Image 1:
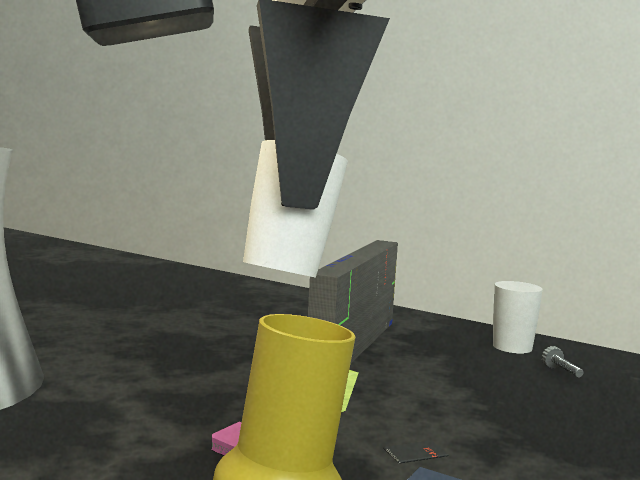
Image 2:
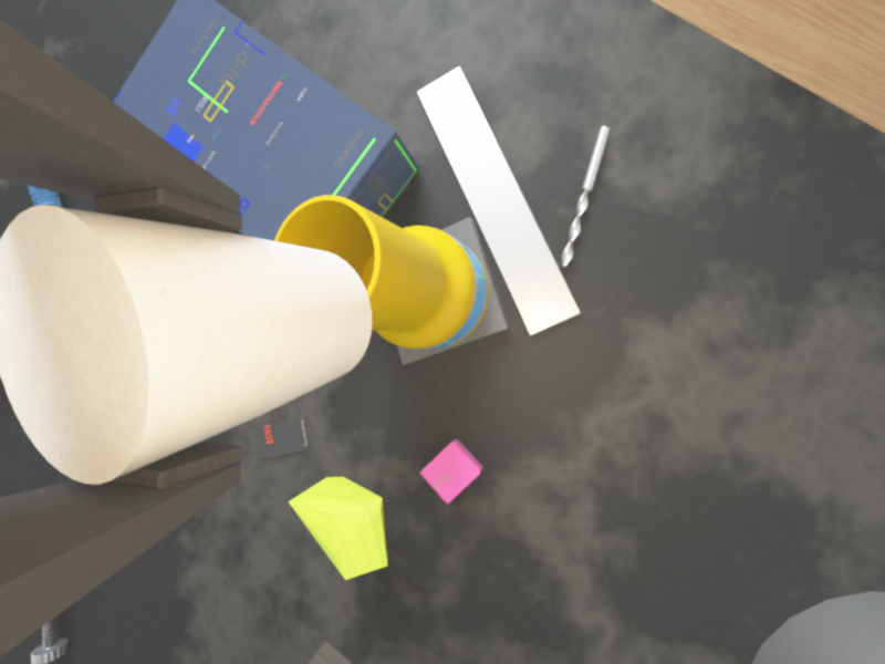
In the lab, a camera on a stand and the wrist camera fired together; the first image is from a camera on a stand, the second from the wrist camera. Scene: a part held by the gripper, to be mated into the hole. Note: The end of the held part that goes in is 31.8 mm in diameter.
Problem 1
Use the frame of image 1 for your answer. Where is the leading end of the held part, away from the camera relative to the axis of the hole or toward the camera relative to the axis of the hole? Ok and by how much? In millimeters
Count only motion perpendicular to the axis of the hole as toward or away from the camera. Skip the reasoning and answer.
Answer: 13.6 mm away
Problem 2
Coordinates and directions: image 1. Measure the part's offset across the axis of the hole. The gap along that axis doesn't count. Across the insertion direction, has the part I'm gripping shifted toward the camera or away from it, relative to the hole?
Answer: It has shifted away from the camera.
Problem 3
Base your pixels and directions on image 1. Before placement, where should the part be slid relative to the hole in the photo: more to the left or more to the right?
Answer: It should be slid more to the right.
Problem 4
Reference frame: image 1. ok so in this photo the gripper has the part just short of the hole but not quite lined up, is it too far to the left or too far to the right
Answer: too far to the left
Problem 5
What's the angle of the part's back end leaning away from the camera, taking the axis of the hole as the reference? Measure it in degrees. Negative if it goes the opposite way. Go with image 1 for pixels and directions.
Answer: 9
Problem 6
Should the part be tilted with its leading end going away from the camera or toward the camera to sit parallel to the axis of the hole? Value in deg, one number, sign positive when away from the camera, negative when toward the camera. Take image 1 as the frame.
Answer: 9
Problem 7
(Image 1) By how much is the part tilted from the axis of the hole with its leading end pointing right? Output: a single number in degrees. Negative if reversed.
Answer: -2
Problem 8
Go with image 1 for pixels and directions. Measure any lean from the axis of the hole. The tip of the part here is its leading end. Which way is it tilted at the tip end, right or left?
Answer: left
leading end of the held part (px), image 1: (279, 269)
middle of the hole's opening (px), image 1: (307, 327)
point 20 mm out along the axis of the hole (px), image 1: (317, 273)
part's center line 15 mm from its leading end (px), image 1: (287, 231)
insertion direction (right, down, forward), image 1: [-0.18, 0.98, 0.09]
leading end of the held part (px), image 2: (317, 315)
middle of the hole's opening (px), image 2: (321, 261)
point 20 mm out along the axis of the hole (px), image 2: (264, 245)
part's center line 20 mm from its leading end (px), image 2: (240, 326)
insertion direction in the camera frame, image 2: [0.36, 0.00, 0.93]
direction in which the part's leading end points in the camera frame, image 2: [0.41, -0.14, 0.90]
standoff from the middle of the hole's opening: 16.8 mm
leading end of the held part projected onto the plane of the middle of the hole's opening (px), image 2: (359, 319)
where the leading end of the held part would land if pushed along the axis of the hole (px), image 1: (271, 312)
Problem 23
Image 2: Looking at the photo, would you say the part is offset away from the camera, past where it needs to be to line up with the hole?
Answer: No
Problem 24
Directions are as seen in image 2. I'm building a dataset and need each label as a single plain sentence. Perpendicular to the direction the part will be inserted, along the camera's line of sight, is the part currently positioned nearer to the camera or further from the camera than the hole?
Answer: It is positioned nearer to the camera.
